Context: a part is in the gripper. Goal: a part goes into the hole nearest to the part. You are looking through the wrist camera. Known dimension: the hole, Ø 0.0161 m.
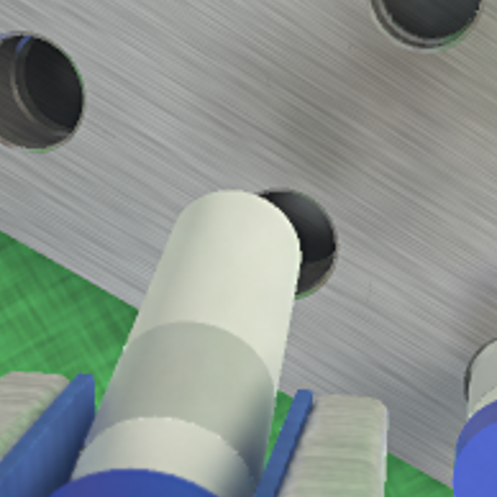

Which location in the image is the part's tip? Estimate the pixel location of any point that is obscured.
(236,249)
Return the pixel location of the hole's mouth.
(282,245)
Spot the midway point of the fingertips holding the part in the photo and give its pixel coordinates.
(197,447)
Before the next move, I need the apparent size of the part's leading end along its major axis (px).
119
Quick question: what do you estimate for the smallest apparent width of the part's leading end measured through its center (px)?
106
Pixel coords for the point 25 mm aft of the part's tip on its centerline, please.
(209,344)
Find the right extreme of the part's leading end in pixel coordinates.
(294,248)
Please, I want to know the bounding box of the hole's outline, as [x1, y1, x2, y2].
[230, 192, 334, 296]
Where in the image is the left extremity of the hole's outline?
(230,245)
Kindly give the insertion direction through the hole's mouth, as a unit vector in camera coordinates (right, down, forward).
[0.03, -0.40, 0.92]
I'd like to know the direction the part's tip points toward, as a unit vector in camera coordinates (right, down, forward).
[-0.02, -0.56, 0.83]
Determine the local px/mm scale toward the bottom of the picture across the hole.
6.5
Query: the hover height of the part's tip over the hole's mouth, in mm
42
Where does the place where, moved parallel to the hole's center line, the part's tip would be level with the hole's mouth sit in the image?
(287,187)
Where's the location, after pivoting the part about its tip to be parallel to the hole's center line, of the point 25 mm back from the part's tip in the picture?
(192,303)
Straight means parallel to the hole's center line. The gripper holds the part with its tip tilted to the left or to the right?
The tip is tilted to the left.
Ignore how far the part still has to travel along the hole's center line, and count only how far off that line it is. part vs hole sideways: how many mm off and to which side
1 mm, right
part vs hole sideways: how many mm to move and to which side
1 mm, left
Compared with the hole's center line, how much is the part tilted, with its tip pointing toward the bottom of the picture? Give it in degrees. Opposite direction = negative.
-10
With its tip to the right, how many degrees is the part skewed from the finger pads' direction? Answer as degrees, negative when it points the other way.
-4
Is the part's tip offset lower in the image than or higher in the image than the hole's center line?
Higher
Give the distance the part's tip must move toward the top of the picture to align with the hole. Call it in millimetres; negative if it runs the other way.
-9
